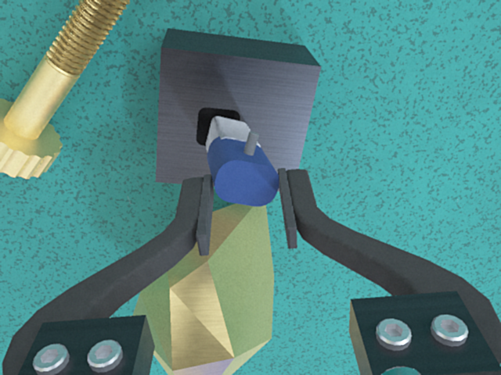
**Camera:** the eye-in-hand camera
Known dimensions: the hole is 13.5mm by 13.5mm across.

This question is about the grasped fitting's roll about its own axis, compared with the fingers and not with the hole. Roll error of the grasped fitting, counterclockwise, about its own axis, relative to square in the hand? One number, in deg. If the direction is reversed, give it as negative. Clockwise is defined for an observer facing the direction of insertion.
-20

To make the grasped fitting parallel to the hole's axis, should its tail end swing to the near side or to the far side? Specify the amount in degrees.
far side, 7°

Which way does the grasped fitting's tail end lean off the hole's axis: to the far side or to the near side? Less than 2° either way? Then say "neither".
near side

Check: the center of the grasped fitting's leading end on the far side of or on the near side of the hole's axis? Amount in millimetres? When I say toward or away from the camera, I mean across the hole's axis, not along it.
far side, 2.5 mm

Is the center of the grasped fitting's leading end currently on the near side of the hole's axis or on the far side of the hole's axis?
far side

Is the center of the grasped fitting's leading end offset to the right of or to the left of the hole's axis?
right

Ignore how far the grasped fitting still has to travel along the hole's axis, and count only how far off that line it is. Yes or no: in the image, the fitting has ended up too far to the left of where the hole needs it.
No

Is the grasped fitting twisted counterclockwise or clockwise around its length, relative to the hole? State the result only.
clockwise

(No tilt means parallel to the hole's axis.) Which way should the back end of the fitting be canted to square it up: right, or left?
It should be canted left.

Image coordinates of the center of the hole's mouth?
x=217, y=128

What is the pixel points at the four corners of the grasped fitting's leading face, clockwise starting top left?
x=213, y=115, x=247, y=123, x=238, y=155, x=205, y=148

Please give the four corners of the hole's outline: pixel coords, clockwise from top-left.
x=198, y=106, x=241, y=110, x=236, y=148, x=195, y=145

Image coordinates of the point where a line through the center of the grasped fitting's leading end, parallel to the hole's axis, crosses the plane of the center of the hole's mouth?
x=226, y=134

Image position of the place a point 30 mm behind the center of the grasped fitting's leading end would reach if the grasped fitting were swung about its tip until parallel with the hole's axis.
x=230, y=183
